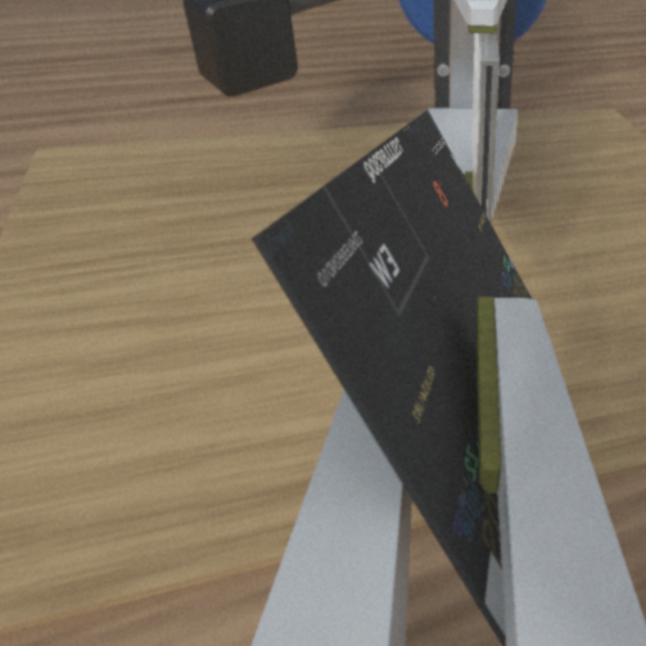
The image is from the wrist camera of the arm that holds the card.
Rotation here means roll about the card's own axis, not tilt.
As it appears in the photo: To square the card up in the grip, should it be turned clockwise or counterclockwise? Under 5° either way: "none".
Clockwise

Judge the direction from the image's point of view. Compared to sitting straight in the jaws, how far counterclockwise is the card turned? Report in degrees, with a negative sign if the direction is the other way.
30
